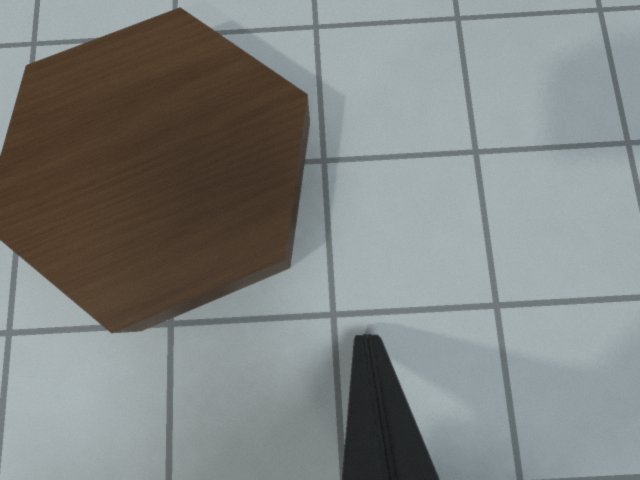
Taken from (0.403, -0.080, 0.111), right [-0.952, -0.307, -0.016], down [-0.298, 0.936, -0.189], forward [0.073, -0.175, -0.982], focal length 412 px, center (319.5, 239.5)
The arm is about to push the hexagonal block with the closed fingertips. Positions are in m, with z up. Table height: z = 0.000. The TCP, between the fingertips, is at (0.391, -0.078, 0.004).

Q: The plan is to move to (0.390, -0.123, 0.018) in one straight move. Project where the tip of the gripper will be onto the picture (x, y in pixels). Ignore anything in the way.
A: (433, 158)

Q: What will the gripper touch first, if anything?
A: Nothing

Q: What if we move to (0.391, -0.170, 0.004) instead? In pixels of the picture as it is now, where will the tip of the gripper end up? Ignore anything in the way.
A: (457, 31)
